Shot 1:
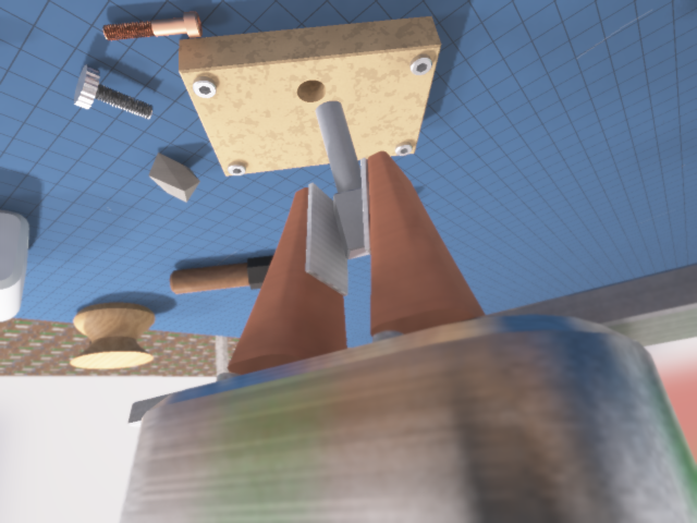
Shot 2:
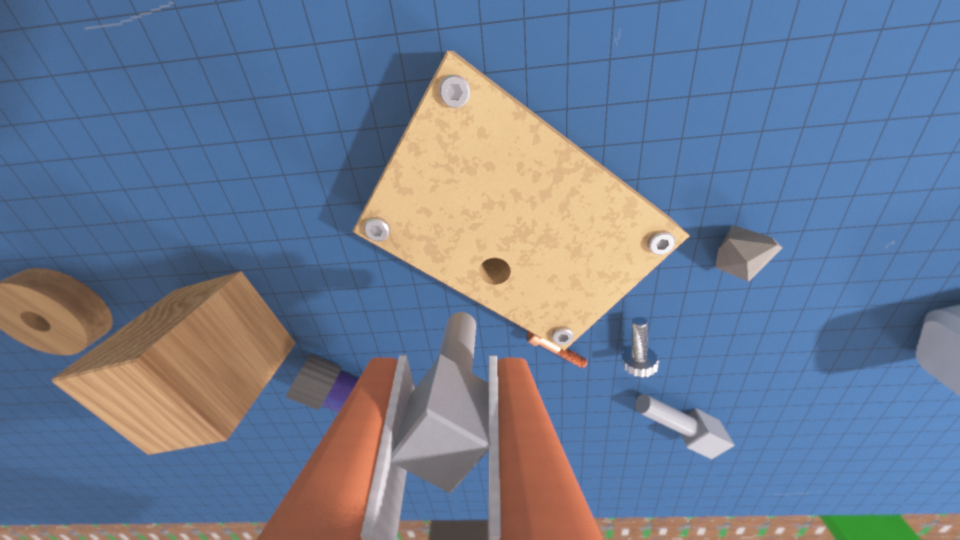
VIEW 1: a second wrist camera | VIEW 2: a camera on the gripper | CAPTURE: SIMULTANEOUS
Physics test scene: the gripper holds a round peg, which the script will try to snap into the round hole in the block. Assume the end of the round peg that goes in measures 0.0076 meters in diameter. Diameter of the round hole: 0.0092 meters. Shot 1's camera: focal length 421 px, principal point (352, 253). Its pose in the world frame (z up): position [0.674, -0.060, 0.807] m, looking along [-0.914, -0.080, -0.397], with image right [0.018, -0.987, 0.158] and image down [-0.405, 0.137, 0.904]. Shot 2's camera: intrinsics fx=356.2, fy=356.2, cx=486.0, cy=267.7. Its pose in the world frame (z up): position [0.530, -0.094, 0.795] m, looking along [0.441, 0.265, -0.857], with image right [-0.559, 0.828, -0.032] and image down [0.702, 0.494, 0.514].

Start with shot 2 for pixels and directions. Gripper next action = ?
Tilt the round peg's tail end 13° away from the viewer, pivoting on its tip. Shift the round peg 7.8 mm to the right and 6.9 mm toward the viewer. Then slide it straight in.
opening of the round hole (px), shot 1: (311, 91)
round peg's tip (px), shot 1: (328, 108)
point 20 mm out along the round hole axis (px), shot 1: (319, 142)
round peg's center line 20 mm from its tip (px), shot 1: (347, 174)
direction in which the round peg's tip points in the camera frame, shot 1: [-0.26, -0.95, 0.20]
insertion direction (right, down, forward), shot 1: [-0.16, -0.90, 0.40]
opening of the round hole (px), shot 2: (494, 271)
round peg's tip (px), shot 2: (461, 325)
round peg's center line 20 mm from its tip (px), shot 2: (453, 370)
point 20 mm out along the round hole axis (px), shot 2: (493, 315)
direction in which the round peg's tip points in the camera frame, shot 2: [0.01, -0.31, 0.95]
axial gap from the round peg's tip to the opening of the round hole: 16.7 mm
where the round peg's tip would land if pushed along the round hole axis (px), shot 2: (466, 288)
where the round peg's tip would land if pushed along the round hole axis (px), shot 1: (321, 64)
